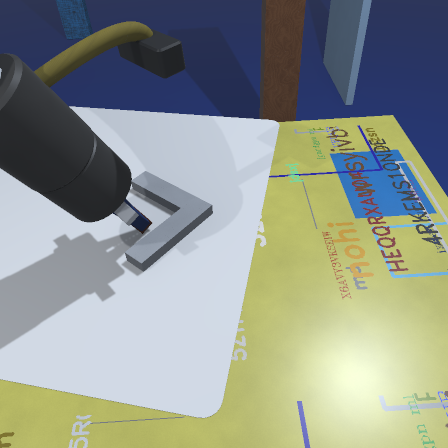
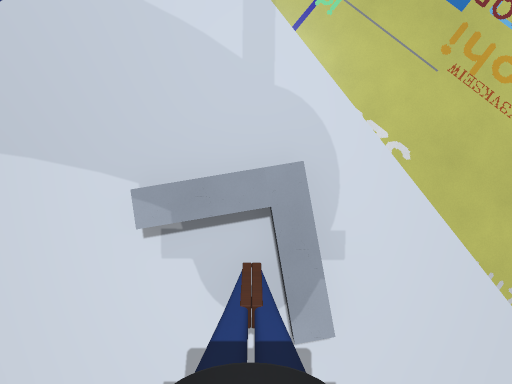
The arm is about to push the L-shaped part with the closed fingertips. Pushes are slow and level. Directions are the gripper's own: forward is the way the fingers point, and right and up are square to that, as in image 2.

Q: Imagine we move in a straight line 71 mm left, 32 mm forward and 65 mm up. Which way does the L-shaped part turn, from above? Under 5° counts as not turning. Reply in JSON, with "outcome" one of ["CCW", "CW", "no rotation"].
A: {"outcome": "CW"}
